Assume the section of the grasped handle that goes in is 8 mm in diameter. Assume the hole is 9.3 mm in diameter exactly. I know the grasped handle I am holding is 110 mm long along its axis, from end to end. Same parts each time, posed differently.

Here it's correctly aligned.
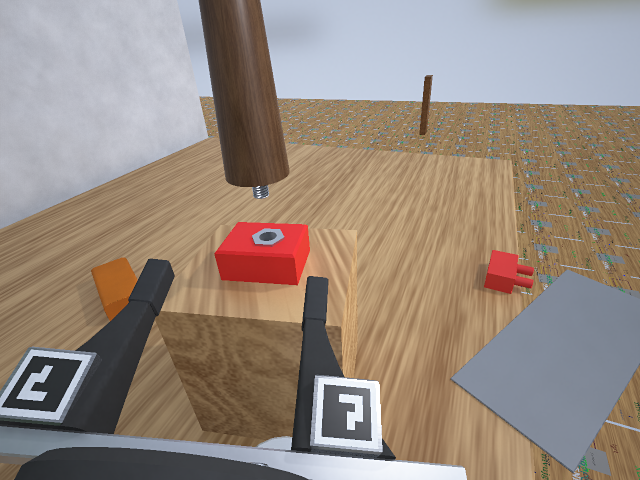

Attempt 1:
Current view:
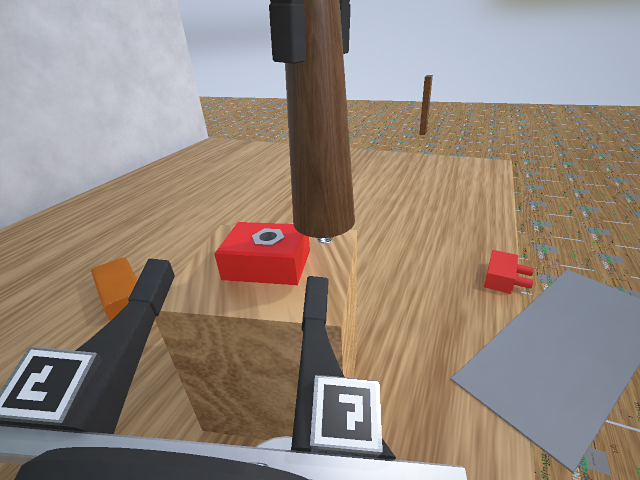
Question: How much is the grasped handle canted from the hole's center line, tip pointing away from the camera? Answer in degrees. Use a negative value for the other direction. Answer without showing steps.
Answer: 2.5

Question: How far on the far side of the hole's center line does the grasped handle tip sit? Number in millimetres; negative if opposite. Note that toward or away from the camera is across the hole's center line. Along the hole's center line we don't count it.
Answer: -10

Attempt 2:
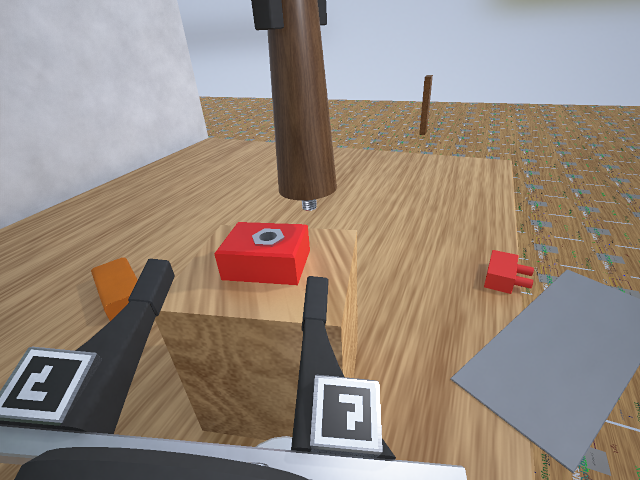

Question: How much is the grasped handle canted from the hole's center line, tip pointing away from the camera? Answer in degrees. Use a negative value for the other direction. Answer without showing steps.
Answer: -1.6

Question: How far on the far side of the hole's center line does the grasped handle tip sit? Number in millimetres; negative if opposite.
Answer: 8

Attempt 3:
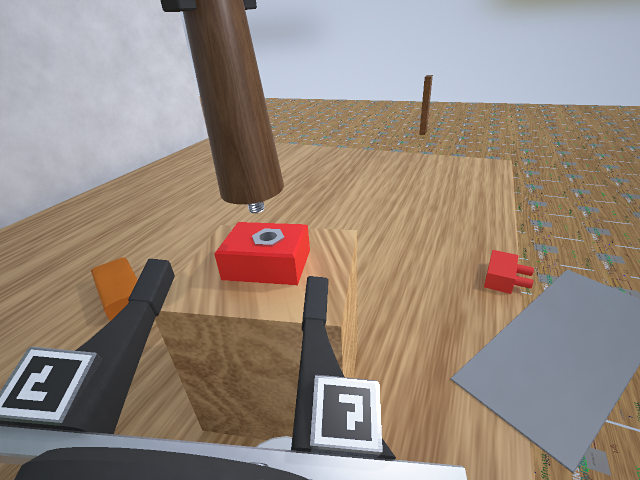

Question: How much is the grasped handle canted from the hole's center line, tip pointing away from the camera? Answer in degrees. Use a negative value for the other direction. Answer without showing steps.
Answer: 1.3

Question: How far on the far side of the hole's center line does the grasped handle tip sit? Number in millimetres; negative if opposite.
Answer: -2

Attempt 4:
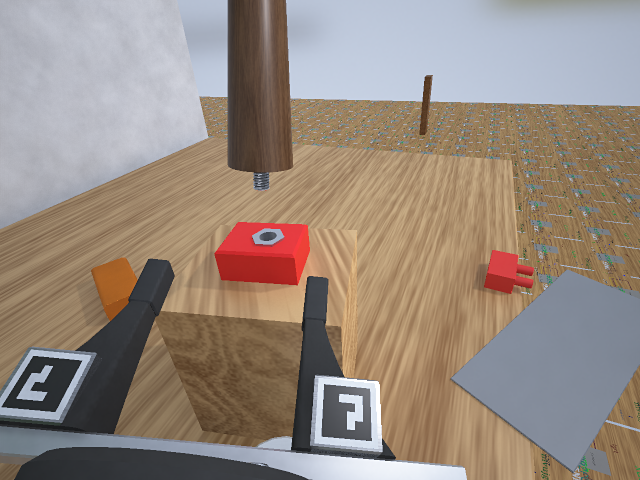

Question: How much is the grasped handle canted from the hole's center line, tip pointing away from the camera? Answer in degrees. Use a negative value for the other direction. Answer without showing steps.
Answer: -7.1

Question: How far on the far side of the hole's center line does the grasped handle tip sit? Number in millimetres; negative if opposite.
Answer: -1

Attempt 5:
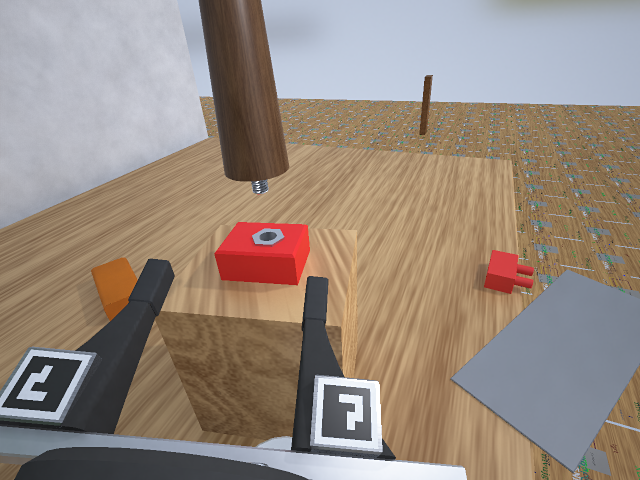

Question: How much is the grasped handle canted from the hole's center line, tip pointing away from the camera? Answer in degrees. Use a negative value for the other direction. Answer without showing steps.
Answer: 0.0

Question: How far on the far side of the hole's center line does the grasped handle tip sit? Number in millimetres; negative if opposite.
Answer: 0

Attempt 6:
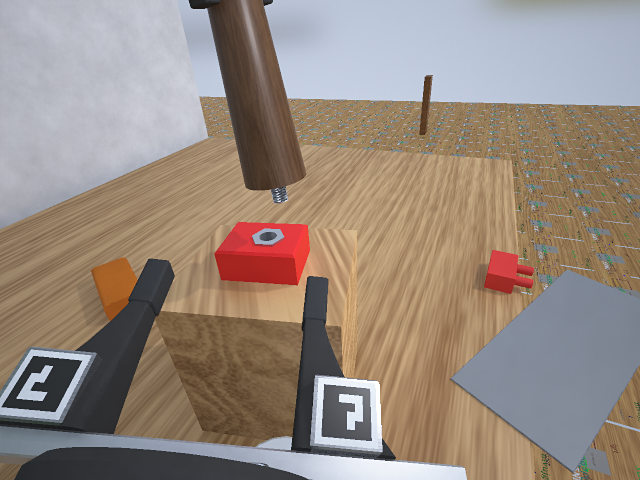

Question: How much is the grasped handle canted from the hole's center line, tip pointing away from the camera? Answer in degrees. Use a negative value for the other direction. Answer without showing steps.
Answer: -6.1

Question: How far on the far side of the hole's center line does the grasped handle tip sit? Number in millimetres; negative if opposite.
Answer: 0
